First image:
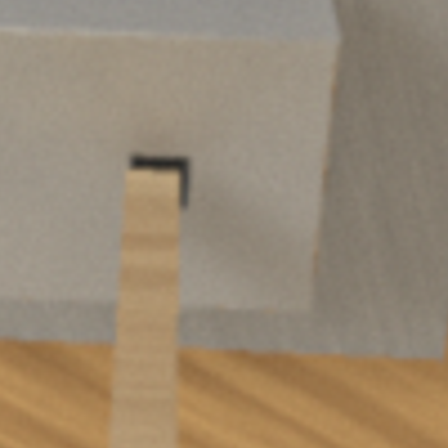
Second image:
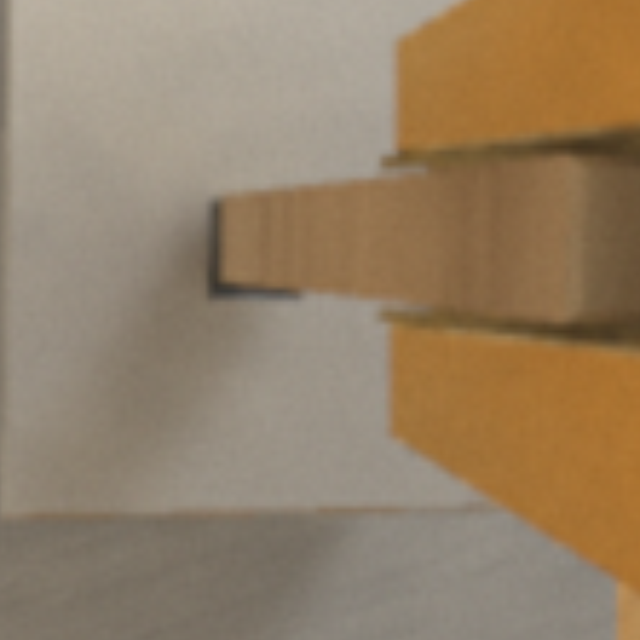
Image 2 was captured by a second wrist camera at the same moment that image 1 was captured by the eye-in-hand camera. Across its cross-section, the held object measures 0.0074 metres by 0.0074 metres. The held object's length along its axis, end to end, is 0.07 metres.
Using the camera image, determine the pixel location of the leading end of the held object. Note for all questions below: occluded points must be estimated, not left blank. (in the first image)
(152, 188)

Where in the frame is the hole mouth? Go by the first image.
(159, 181)

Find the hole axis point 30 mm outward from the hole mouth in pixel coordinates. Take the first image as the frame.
(155, 322)

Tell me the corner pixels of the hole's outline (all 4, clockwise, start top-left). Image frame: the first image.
(130, 155), (191, 157), (188, 207), (128, 205)

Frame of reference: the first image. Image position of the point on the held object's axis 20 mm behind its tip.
(148, 299)

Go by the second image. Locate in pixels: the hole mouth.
(256, 249)

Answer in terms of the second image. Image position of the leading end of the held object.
(264, 238)

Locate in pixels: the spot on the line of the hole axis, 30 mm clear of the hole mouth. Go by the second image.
(437, 253)

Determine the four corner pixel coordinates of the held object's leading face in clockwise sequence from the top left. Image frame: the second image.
(227, 200), (303, 200), (302, 276), (226, 275)

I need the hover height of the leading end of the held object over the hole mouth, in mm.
1.7

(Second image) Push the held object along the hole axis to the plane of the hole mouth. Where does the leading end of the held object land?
(256, 238)

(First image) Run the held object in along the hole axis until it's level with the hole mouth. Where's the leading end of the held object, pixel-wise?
(152, 181)

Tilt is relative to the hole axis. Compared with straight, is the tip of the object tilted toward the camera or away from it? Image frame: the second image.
The tip is tilted 10° away from the camera.

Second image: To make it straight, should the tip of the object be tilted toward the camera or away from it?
The tip should be tilted 10° toward the camera.

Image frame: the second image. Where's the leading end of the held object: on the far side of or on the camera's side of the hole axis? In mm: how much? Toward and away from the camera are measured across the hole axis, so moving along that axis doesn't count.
0.0 mm
